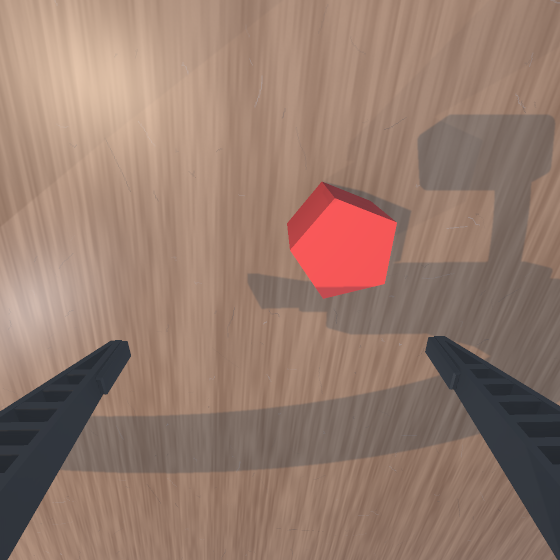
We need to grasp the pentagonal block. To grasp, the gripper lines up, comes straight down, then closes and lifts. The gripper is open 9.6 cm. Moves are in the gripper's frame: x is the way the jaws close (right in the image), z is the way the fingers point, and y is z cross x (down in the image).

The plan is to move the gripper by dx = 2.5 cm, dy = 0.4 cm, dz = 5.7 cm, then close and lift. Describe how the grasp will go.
A finger catches its edge, and pushes it aside.

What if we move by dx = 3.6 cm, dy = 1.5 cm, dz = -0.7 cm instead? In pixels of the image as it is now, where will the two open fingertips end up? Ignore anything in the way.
[242, 397] and [537, 393]

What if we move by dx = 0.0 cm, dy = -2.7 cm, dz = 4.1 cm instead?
[156, 229] and [396, 226]

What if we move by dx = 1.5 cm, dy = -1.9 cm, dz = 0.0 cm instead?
[168, 294] and [487, 290]

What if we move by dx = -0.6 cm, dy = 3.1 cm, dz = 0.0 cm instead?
[131, 418] and [395, 414]

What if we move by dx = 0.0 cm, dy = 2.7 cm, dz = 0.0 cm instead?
[145, 409] and [412, 405]
